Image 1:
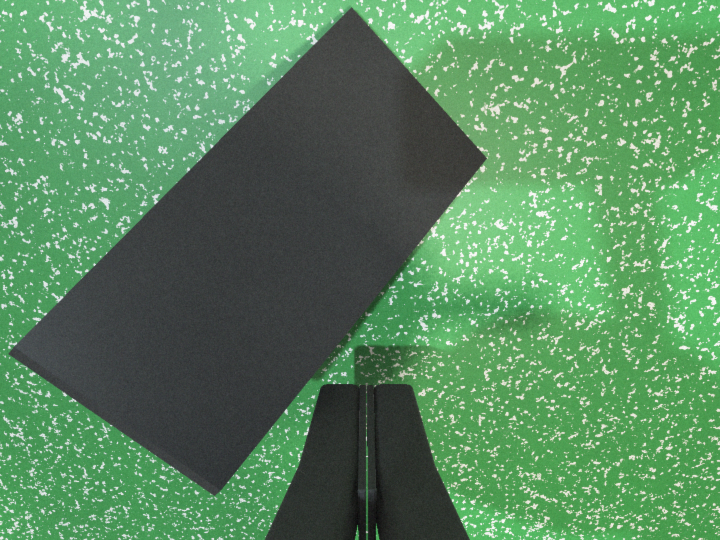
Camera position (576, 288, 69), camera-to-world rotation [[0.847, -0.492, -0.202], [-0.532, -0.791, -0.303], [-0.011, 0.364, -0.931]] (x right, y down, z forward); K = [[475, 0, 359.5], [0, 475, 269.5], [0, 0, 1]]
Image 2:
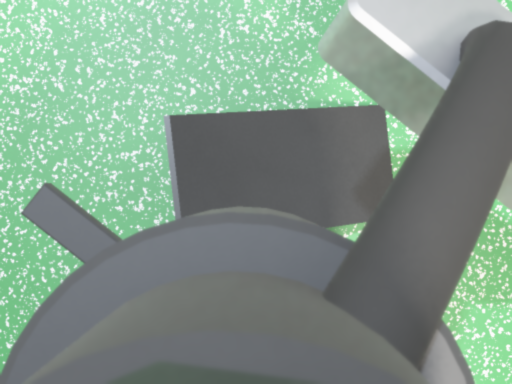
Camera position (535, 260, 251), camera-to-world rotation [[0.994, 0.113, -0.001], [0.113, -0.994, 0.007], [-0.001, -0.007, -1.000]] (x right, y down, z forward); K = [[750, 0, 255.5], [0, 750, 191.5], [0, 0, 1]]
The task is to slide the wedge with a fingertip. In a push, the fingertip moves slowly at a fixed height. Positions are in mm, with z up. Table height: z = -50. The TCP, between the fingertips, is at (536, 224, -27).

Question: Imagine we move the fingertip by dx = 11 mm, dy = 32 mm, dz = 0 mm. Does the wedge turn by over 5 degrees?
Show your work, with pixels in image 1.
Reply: The push goes from (366, 413) to (332, 291).
In image 1, it goes mostly up.
The center of mass is at (257, 264). Projected to the push's height, it's at (250, 274).
The push's line passes right of the center of mass.
Pushing up, right of the center of mass, turns it counterclockwise.
Answer: Yes

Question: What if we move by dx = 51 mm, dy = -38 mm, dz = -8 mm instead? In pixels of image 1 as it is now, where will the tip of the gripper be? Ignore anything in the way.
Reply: (608, 410)

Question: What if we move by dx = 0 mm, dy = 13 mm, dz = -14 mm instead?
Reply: (340, 343)
